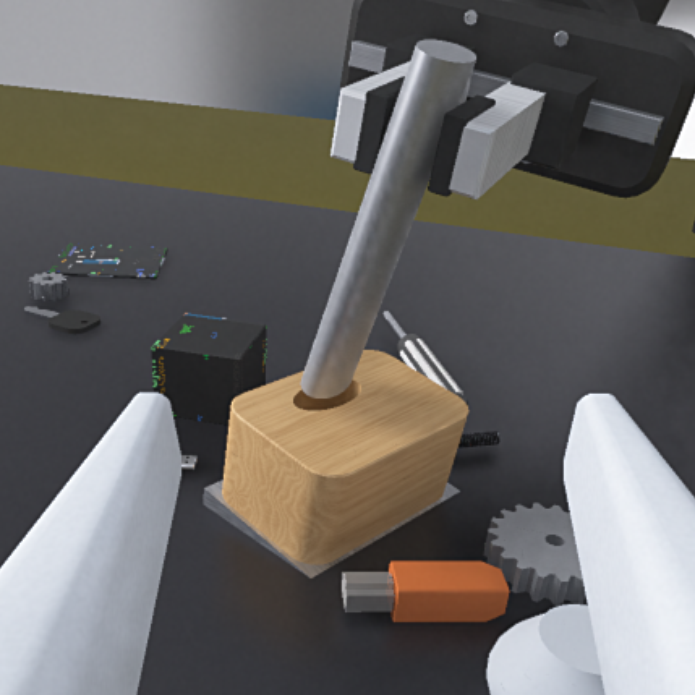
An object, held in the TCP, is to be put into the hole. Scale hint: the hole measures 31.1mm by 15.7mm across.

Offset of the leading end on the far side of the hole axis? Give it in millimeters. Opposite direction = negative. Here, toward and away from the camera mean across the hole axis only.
1
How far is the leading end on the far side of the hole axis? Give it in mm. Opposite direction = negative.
1
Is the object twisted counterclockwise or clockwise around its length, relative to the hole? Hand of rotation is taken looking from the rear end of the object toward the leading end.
counterclockwise
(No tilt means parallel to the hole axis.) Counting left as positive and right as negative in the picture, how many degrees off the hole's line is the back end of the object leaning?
-8.5°
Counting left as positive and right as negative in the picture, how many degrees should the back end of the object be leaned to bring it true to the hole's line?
8.5°
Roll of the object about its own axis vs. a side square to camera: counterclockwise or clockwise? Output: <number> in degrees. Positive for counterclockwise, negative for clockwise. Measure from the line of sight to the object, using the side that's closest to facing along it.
-14.5
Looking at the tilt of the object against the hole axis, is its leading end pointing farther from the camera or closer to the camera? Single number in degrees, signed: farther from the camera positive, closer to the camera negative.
0.3
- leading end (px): [327, 378]
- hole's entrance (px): [327, 394]
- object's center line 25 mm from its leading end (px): [349, 317]
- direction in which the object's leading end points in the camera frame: [-0.28, 0.75, 0.60]
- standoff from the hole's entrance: 6 mm
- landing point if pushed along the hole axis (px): [324, 392]
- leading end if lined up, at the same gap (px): [330, 380]
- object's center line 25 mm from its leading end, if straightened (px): [338, 315]
